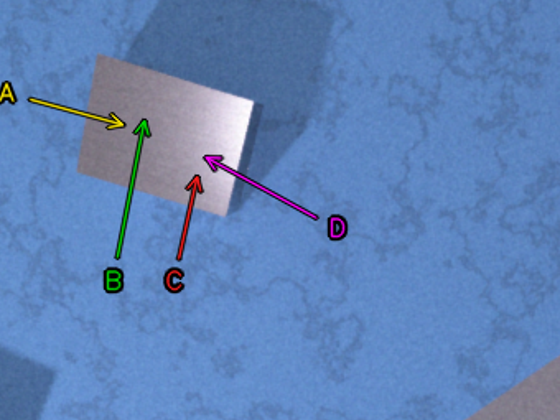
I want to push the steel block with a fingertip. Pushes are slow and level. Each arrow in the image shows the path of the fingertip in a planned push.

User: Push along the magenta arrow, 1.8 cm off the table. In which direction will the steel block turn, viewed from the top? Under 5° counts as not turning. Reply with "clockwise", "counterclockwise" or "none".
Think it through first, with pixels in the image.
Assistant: The push goes from [316, 217] to [206, 157].
In the image, it goes mostly left.
The center of mass is at [172, 137].
The push's line passes through the center of mass.
Pushing left, through the center of mass, slides it with almost no turn.
Answer: none
